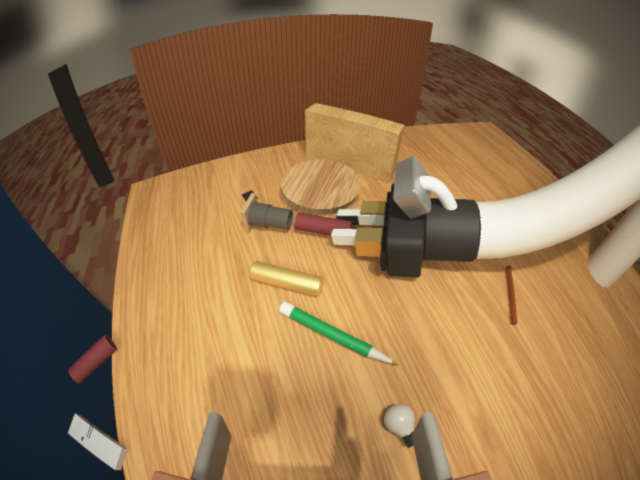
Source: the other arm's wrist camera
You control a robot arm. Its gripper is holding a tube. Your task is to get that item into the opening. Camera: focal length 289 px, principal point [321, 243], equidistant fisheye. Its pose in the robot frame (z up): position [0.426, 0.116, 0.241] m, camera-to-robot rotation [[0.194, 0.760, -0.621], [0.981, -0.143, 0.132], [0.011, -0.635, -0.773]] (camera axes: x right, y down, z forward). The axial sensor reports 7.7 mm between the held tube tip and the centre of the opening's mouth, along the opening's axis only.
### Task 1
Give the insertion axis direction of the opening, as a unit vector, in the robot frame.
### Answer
[-0.41, -0.91, 0.00]

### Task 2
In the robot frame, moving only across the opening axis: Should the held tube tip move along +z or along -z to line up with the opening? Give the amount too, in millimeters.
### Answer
1.3 mm +z

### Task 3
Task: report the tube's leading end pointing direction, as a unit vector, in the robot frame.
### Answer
[-0.41, -0.91, -0.01]

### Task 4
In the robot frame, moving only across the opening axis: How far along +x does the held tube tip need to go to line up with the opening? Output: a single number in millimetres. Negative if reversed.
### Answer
+1.4

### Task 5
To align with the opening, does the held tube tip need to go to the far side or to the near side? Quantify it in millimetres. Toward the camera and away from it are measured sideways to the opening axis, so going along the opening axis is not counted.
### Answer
Can't tell exactly from this view: somewhere between 14.0 mm to the near side and 6.0 mm to the far side. I'd look again from closer, or from another side.

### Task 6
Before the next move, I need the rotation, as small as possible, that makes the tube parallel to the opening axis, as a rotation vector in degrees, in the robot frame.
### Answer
[0, 0, 0]
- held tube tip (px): [296, 220]
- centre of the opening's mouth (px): [290, 219]
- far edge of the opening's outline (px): [292, 220]
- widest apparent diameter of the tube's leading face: 17 px
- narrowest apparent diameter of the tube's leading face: 4 px
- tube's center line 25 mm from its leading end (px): [317, 224]
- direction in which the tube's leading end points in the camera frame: [-0.97, -0.18, 0.14]
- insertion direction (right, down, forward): [-0.97, -0.18, 0.13]
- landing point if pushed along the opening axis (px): [290, 219]
